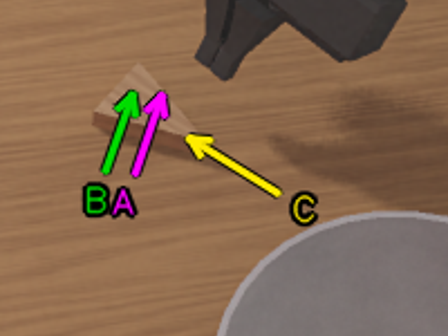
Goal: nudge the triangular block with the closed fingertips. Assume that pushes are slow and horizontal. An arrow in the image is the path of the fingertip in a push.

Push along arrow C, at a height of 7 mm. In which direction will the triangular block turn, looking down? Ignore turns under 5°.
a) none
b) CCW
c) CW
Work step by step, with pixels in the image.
The push goes from [277, 193] to [190, 138].
In the image, it goes mostly left.
The center of mass is at [145, 111].
The push's line passes through the center of mass.
Pushing left, through the center of mass, slides it with almost no turn.
Answer: a
